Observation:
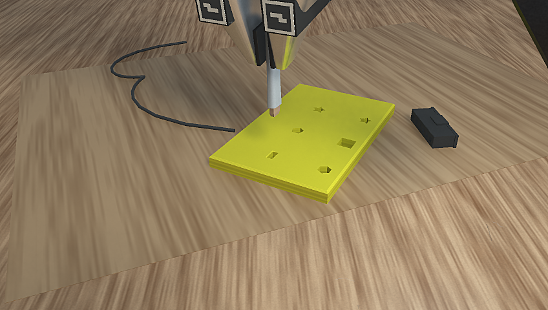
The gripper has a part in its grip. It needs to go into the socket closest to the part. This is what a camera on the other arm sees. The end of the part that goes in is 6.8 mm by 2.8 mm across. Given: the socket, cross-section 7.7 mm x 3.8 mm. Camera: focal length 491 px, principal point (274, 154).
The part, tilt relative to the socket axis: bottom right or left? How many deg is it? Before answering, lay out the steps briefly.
Bottom at (274, 115)
20 mm back along its center line: (273, 81)
If it were straight, that would be at (274, 82)
The difference has a component of 1.0 px left
At about 1.83 px/mm, that's 1.0 / 1.83 = 0.5 mm
Its top leans asin(0.5 / 20) = 1° that way, so its bottom points right
Answer: right, 1 degree

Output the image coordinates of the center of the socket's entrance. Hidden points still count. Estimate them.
(272, 154)

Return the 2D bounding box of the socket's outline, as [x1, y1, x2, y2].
[266, 150, 278, 158]

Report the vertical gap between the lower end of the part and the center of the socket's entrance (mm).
26.2 mm

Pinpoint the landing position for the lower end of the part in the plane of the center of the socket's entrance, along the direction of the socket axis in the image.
(274, 154)

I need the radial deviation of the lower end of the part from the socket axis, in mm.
1.7 mm
